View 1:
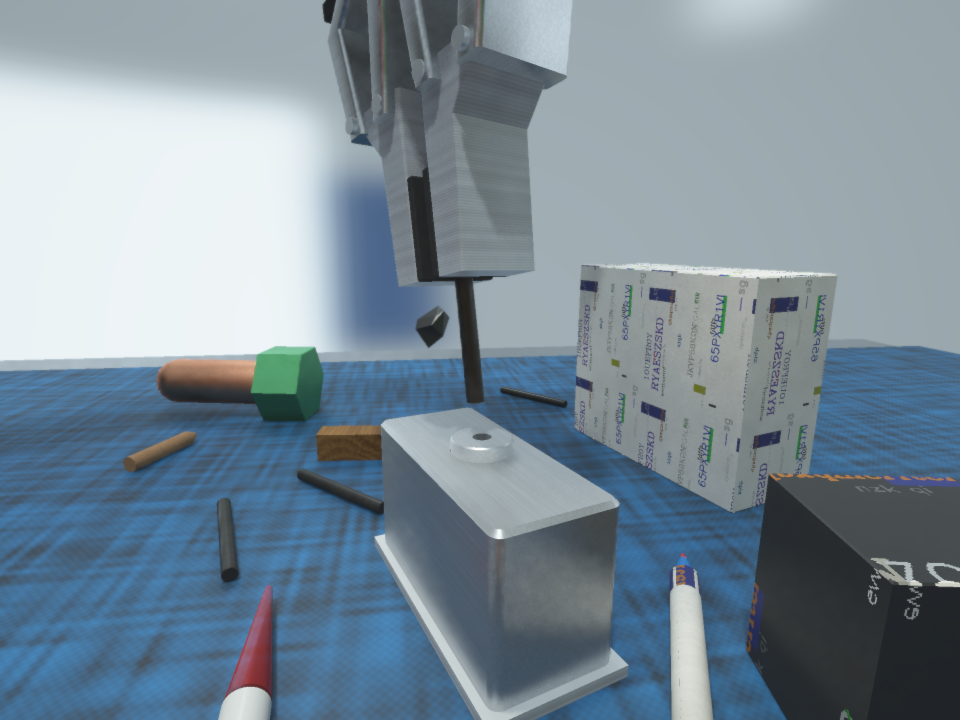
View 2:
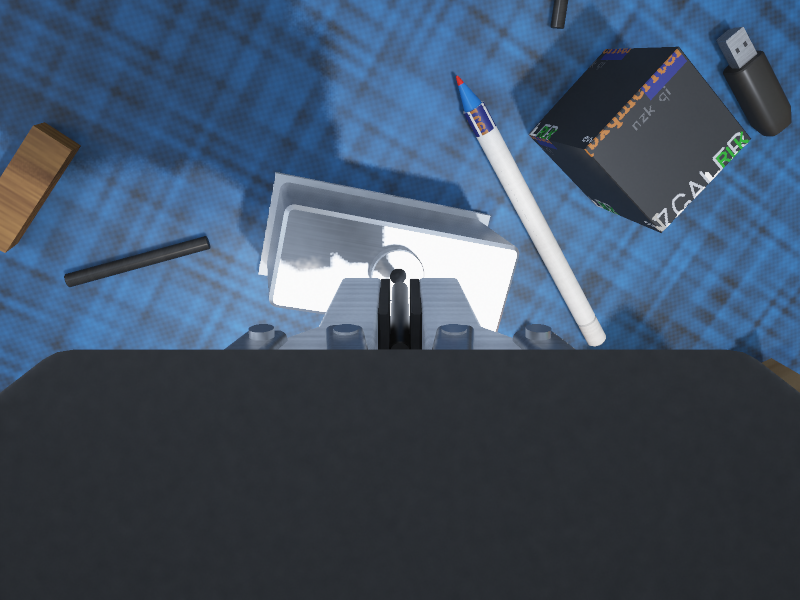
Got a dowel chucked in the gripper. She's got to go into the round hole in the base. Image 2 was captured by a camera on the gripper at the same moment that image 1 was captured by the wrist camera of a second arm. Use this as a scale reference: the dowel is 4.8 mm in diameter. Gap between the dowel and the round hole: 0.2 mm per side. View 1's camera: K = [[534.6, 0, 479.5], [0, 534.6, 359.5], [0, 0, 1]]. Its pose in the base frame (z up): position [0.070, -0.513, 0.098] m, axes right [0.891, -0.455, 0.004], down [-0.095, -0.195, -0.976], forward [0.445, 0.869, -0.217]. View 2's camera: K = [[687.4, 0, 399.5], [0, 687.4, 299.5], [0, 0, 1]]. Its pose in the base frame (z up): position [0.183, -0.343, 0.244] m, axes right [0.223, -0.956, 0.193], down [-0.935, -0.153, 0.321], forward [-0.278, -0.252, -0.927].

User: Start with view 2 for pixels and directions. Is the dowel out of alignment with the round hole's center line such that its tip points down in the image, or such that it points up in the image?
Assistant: down
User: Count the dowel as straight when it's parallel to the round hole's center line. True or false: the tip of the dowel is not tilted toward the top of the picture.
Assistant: True
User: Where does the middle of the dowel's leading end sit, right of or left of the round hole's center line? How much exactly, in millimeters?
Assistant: left, 1.3 mm
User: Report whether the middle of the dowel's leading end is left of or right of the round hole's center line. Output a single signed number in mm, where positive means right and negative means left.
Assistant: -1.3
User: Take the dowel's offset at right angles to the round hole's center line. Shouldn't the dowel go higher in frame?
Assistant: Yes
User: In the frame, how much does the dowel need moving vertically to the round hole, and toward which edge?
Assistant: 1.0 mm, toward the top edge
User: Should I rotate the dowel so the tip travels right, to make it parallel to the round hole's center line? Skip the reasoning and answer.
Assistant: no
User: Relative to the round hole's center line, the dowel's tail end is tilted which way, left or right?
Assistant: left
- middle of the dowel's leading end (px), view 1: (475, 402)
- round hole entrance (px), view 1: (481, 436)
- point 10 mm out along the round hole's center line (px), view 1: (482, 400)
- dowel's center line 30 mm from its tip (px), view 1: (464, 287)
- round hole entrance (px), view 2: (398, 276)
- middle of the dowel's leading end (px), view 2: (400, 289)
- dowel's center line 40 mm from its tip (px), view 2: (400, 337)
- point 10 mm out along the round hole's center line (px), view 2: (404, 286)
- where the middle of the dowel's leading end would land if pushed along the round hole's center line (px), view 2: (394, 279)
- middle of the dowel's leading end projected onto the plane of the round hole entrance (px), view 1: (475, 436)
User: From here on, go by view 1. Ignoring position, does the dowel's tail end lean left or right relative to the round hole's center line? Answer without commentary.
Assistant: left
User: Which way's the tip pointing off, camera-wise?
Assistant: Toward the camera.
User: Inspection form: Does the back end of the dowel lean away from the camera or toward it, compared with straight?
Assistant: The back end leans 10° away from the camera.
